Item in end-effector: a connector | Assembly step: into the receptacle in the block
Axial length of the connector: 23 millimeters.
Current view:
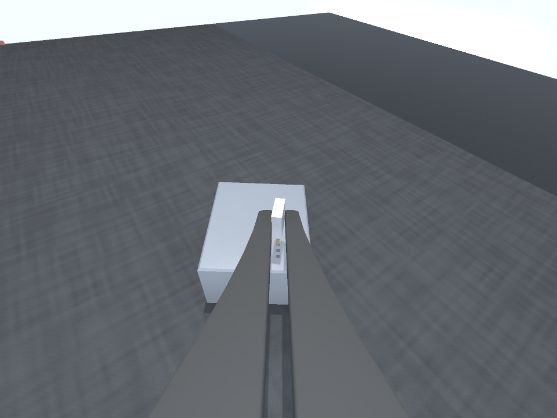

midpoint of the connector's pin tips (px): [278, 239]
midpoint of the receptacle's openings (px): [278, 250]
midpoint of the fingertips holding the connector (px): [278, 214]
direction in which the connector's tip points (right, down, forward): [0.00, 0.70, 0.71]
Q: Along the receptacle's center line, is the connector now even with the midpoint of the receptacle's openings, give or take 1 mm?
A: no
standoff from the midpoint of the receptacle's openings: 5.6 mm
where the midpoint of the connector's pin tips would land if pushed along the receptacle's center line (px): [277, 246]
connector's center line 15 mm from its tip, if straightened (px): [280, 219]
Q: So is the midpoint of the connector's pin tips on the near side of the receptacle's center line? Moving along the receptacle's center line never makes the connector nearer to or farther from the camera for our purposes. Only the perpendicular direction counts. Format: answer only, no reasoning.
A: no
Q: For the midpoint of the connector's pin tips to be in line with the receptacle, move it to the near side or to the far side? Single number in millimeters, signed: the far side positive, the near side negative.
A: -2.3
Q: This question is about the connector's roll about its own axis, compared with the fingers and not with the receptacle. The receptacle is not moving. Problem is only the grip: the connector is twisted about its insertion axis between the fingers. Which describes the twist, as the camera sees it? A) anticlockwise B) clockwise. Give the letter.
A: B
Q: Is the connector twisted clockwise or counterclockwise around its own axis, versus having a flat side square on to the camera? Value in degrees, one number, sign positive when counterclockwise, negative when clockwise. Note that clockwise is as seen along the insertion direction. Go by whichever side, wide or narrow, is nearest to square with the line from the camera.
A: -8
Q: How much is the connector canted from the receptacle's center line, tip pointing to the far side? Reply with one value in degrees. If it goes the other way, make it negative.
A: 0
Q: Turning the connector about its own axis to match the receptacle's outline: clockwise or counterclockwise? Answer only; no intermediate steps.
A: counterclockwise
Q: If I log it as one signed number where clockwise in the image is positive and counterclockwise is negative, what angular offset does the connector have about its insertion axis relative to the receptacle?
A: 8°
